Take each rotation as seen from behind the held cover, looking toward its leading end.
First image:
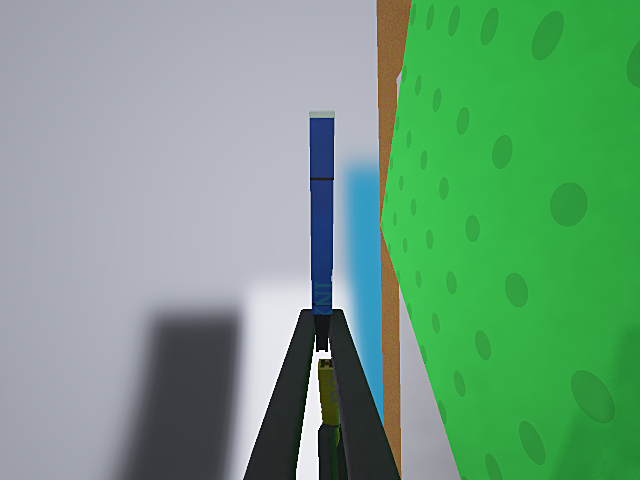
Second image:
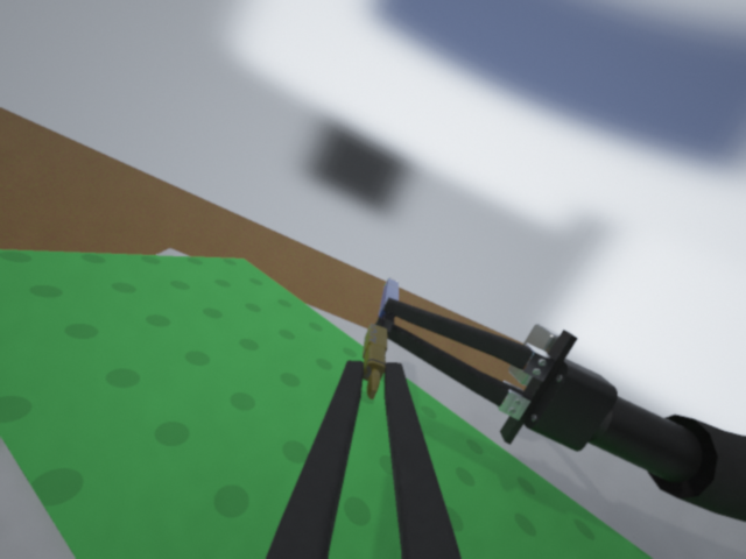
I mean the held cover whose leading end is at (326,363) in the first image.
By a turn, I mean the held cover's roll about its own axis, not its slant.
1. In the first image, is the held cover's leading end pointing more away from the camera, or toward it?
Toward
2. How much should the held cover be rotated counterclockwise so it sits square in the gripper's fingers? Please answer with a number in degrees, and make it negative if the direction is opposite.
19
